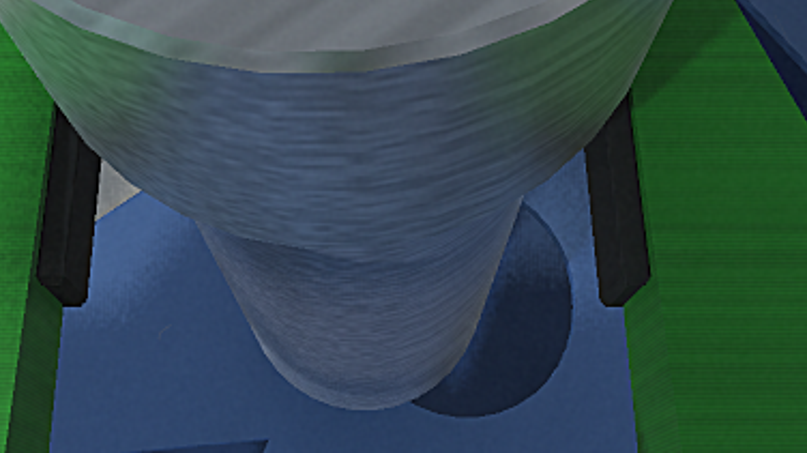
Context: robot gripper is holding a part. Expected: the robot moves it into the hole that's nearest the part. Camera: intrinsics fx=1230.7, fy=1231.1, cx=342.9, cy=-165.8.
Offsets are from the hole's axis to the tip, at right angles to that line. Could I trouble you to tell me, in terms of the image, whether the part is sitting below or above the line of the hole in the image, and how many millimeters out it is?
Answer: Below, 0.8 mm

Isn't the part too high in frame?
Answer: No

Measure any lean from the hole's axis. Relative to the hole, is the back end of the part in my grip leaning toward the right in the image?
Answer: No

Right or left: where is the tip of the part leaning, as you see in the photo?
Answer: right

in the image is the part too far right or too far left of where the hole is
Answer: too far left
